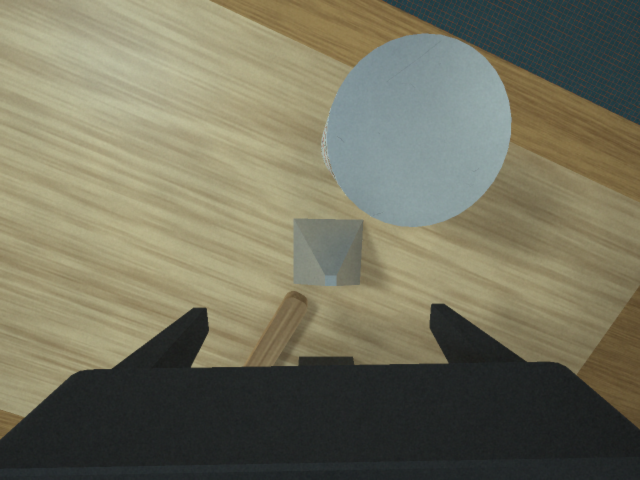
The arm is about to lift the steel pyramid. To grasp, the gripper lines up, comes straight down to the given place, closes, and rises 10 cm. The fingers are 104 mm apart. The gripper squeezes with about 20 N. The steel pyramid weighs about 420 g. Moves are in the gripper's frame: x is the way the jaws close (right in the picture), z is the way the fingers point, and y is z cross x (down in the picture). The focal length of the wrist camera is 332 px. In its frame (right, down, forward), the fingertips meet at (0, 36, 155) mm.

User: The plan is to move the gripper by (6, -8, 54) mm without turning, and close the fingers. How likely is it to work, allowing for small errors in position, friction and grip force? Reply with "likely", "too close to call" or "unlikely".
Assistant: too close to call

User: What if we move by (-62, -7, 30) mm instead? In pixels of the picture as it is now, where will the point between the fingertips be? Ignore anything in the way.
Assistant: (206, 282)

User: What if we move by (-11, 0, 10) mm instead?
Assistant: (297, 307)
